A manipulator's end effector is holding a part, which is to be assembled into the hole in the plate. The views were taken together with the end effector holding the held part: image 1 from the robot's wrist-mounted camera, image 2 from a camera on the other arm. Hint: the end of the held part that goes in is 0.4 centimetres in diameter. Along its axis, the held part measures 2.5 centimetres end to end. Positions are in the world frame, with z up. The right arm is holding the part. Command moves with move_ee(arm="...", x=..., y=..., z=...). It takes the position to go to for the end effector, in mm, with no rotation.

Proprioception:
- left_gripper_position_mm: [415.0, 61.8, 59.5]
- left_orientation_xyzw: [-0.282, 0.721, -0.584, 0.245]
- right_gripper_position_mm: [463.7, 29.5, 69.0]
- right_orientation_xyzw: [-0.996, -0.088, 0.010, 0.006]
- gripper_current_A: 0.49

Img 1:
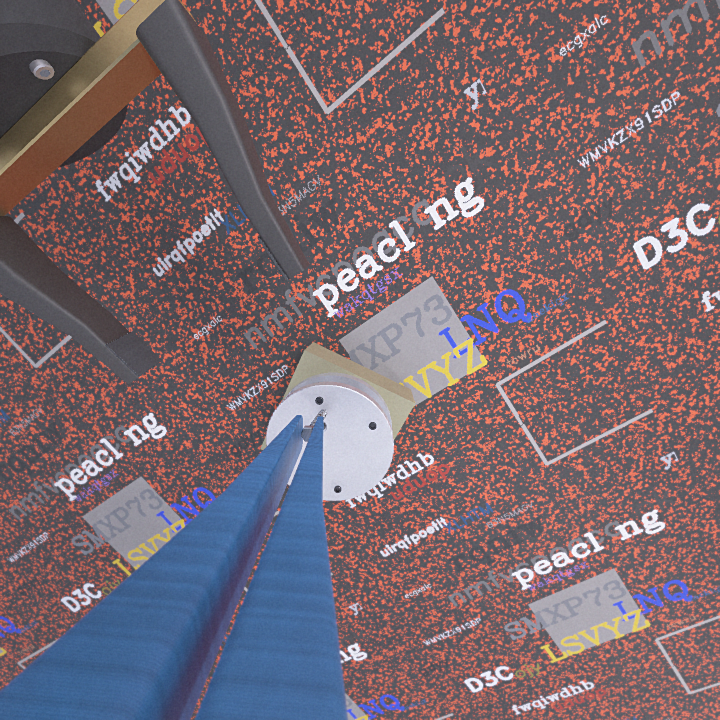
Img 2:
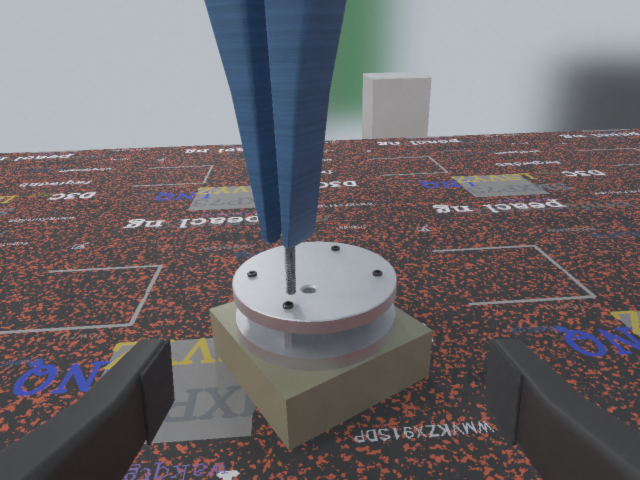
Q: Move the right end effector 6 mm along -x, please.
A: move_ee(arm="right", x=457.7, y=29.5, z=69.0)
